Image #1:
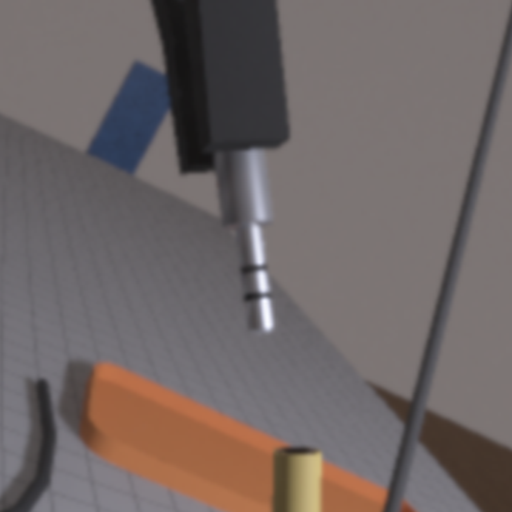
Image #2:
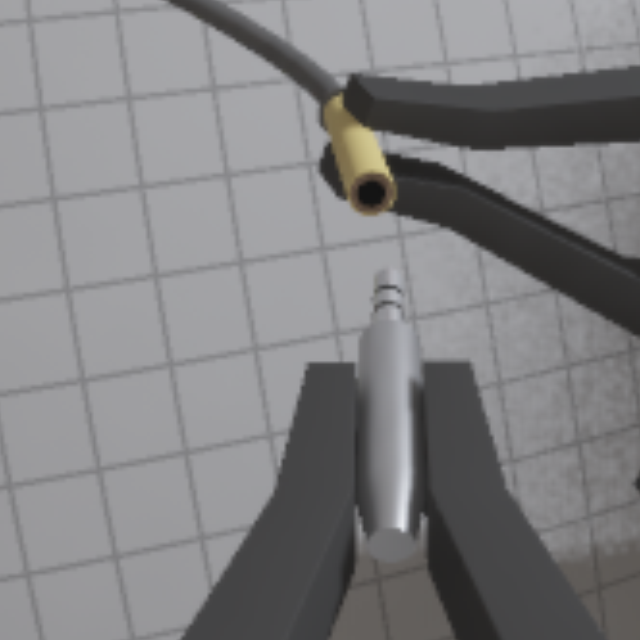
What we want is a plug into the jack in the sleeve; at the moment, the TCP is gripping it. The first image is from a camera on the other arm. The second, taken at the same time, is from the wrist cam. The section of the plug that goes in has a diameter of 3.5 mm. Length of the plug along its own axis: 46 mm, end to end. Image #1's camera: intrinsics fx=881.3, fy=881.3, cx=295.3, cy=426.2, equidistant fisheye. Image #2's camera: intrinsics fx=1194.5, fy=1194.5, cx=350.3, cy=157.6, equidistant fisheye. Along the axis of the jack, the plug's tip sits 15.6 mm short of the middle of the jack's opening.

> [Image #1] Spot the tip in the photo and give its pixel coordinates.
(261,333)
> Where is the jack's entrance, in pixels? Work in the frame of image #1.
(297,450)
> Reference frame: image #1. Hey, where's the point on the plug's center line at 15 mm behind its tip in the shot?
(246,218)
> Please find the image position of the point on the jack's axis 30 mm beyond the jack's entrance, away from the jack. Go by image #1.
(300,221)
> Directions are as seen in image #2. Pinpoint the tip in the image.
(387,278)
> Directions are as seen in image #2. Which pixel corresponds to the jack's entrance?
(371,193)
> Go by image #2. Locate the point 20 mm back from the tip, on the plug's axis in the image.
(389,376)
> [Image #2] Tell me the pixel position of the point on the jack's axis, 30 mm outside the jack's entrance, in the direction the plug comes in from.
(406,292)
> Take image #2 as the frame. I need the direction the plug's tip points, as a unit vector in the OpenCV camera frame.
[0.02, -0.43, 0.90]
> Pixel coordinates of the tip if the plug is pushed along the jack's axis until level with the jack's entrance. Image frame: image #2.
(371,229)
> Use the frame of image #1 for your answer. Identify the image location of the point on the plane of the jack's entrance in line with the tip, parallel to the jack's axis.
(260,452)
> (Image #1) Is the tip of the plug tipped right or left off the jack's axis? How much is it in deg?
8° right
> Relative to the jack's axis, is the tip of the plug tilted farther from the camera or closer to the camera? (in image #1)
Closer
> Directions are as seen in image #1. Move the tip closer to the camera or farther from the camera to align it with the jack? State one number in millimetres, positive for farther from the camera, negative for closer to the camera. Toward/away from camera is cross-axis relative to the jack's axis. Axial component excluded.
+1.6
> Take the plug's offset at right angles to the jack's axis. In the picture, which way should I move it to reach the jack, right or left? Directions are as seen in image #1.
right
